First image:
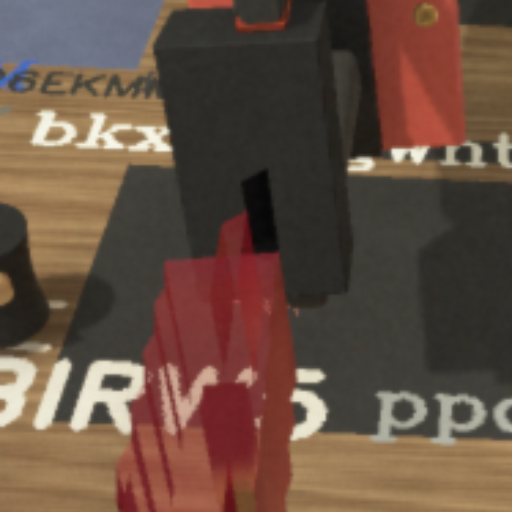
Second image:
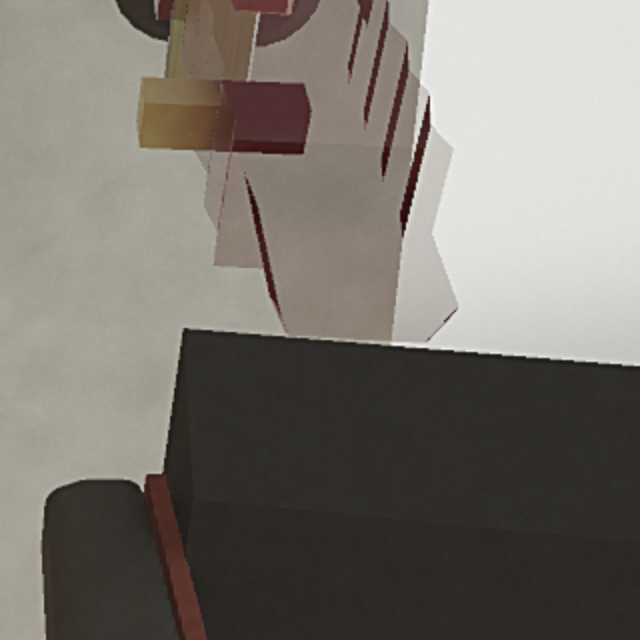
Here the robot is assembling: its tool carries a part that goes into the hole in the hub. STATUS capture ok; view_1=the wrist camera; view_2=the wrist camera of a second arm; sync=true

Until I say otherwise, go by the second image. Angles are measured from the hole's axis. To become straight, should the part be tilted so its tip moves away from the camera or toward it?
It should be tilted so its tip moves toward the camera.
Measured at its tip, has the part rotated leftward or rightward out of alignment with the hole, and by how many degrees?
Rightward, 2°
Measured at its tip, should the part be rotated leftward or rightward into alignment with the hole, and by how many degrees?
Leftward, 2°
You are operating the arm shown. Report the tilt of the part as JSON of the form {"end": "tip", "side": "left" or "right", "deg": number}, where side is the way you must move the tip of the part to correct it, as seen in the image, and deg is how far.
{"end": "tip", "side": "left", "deg": 2}
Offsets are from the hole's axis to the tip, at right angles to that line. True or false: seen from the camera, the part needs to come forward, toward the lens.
True
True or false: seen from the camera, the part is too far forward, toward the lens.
False
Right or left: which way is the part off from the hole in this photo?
It's off to the right.
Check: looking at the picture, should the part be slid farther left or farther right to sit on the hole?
Farther left
